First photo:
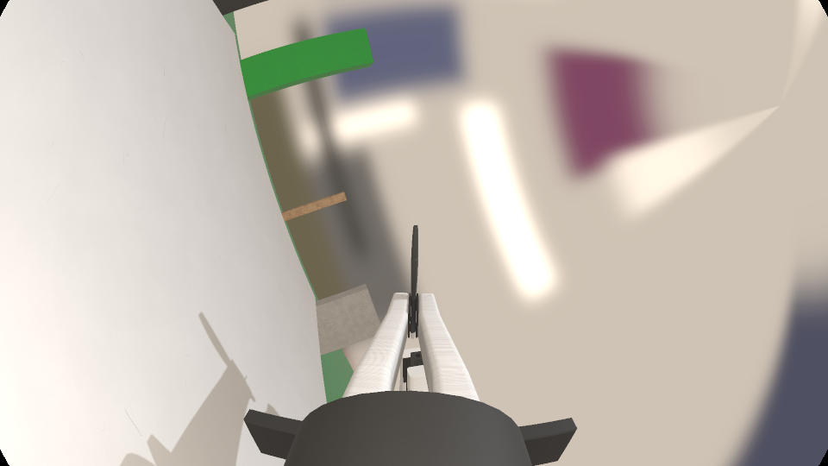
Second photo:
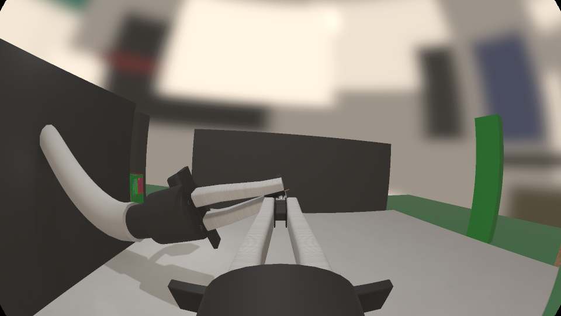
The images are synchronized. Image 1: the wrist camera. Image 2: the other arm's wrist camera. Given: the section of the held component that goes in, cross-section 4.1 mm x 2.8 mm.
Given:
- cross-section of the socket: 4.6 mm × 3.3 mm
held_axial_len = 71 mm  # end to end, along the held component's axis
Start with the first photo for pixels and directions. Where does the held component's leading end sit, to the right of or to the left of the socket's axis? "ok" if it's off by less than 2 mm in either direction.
left

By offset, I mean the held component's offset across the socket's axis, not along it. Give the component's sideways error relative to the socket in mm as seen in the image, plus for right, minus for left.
-3.2 mm

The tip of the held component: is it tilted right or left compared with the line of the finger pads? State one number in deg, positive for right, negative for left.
0

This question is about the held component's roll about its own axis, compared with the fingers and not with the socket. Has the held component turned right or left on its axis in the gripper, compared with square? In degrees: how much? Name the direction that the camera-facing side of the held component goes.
Can't tell exactly from this view: probably between 29 degrees left and 23 degrees right. I'd look again from closer, or from another side.

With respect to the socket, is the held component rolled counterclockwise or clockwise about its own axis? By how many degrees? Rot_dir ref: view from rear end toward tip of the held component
Can't tell exactly from this view: somewhere between 29 degrees clockwise and 24 degrees counterclockwise. I'd look again from closer, or from another side.

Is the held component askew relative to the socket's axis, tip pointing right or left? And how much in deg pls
1 degree left
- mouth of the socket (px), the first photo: (417, 355)
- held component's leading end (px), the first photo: (412, 337)
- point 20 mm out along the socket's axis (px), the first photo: (417, 329)
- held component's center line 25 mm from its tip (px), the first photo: (413, 303)
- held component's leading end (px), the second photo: (280, 199)
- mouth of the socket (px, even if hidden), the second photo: (280, 203)
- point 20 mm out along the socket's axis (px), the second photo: (280, 194)
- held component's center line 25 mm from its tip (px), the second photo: (280, 189)
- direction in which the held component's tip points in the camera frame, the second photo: [0.04, 0.27, -0.96]
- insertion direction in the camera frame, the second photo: [0.00, 0.25, -0.97]
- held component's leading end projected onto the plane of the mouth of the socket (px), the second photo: (281, 206)
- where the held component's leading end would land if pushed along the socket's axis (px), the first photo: (412, 355)
